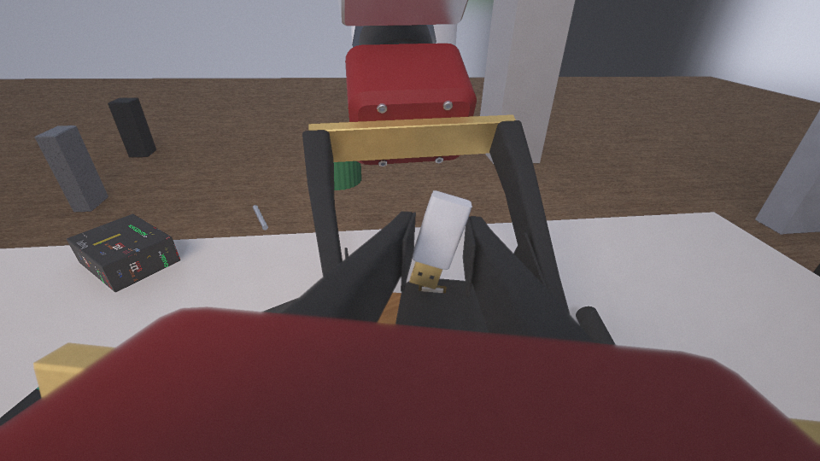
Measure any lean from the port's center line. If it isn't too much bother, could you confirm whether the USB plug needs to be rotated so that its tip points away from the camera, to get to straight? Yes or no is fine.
Yes
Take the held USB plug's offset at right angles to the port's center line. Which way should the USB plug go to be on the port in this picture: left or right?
right
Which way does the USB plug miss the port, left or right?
left
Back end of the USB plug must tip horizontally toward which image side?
Left
